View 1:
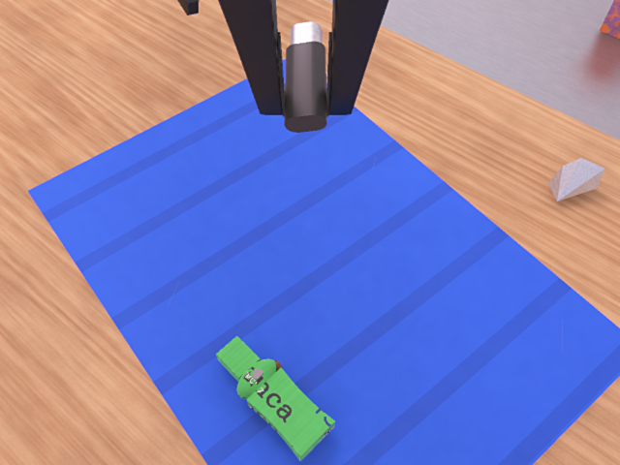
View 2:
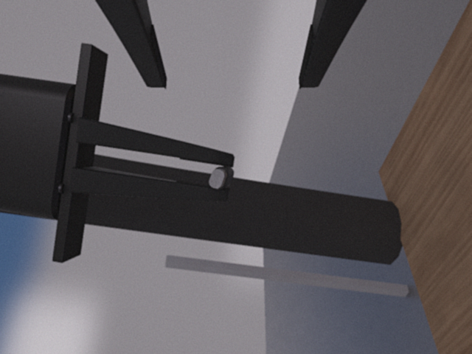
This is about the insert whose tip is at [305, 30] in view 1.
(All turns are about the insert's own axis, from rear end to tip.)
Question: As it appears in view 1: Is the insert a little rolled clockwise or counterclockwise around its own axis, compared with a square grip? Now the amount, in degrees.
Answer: counterclockwise, 12°
